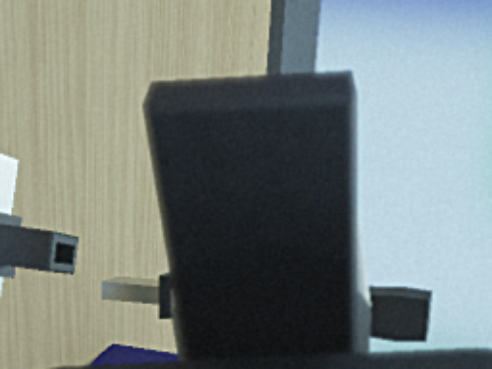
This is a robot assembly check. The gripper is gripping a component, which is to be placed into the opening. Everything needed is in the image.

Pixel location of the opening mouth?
(64, 253)
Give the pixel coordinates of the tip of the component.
(109, 287)
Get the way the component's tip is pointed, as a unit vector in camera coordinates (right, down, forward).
[-0.97, -0.09, 0.21]
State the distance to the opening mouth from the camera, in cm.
12.7 cm
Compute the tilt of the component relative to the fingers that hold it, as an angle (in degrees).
77 degrees
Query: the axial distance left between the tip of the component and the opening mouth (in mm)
4.8 mm
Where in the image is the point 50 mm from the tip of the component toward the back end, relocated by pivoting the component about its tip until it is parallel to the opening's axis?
(423, 333)
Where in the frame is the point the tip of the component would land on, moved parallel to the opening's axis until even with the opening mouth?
(81, 283)
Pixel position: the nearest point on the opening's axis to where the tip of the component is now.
(94, 257)
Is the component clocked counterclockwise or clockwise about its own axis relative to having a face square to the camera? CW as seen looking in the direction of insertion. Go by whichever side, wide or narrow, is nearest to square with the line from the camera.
Counterclockwise
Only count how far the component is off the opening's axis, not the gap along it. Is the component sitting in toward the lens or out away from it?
out
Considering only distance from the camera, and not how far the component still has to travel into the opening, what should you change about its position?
Move it closer to the camera
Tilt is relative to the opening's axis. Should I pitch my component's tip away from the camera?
No.
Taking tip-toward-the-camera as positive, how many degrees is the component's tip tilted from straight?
-3 degrees
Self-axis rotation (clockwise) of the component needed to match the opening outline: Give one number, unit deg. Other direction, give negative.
11
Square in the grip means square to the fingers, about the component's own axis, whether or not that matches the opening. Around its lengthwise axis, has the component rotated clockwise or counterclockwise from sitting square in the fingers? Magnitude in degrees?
Clockwise, 25 degrees
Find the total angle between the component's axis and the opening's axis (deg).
4 degrees
